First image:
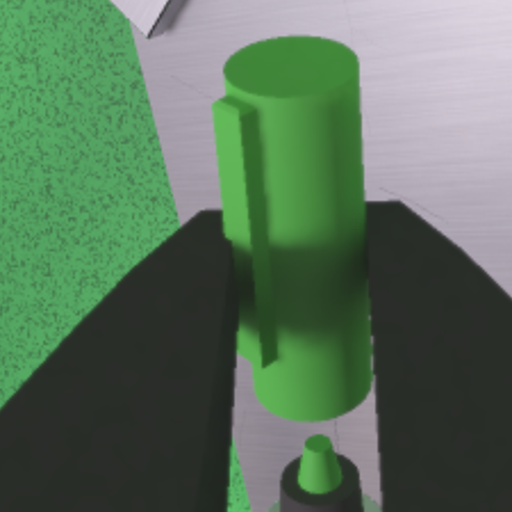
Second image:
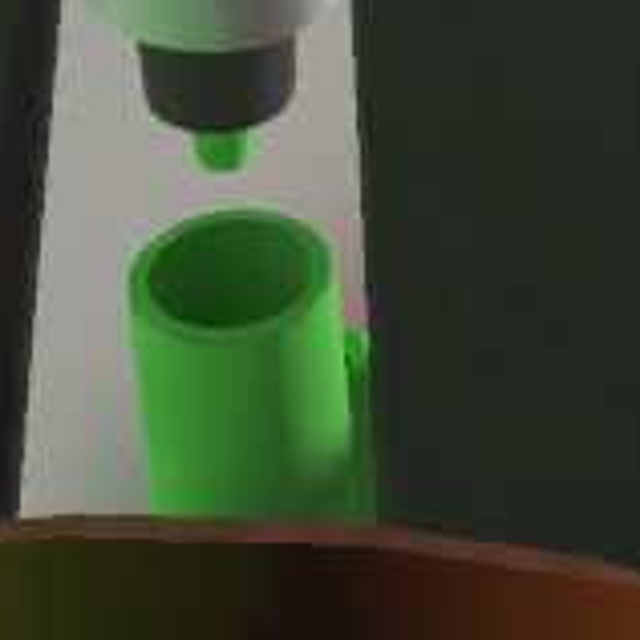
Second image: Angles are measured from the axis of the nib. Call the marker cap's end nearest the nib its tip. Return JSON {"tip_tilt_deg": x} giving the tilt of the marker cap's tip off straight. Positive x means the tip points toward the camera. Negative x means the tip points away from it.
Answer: {"tip_tilt_deg": -2}
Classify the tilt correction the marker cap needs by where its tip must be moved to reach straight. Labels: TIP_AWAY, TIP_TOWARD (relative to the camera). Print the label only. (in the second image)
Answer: TIP_TOWARD
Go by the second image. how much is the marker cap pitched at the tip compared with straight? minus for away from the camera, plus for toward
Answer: -2°
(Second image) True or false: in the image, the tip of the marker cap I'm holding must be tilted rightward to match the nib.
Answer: True
